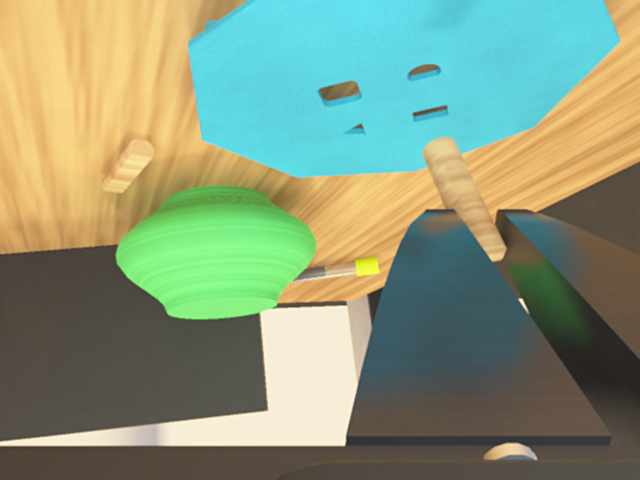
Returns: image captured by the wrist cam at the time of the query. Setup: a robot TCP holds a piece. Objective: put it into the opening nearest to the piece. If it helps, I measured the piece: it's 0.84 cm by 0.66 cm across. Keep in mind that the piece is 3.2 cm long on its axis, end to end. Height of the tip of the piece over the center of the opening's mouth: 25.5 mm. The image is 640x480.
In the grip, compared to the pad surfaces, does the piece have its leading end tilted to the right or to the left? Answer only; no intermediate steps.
Left

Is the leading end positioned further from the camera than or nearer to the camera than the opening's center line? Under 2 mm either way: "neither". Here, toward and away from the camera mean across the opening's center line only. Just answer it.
Nearer

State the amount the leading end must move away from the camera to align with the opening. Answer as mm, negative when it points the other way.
6.9

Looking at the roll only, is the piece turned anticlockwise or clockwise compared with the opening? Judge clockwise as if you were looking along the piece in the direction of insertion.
Clockwise

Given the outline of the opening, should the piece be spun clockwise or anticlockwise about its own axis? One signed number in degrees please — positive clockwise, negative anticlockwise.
-16

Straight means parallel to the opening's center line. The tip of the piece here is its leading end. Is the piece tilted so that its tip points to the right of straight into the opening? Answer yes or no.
no

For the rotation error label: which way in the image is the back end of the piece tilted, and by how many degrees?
Right, 10°

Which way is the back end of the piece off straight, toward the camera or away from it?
Toward the camera, by 18°.

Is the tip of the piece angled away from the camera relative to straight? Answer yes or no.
yes

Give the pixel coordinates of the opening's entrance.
(424, 74)

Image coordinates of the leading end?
(439, 149)

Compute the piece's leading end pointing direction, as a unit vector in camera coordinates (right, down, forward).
[-0.19, -0.79, 0.59]

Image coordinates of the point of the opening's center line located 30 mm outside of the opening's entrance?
(443, 176)

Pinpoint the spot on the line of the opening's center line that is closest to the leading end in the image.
(440, 160)

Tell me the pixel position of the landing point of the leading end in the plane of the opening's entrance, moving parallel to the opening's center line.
(422, 60)

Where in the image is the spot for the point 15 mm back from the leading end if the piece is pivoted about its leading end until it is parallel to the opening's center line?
(450, 207)
